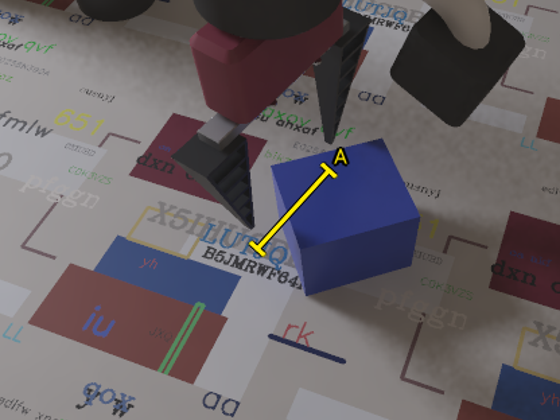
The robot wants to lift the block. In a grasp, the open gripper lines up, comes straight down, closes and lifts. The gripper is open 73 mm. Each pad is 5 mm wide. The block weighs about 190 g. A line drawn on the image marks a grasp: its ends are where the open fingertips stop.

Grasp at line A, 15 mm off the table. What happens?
It slips out of the fingers as they lift.
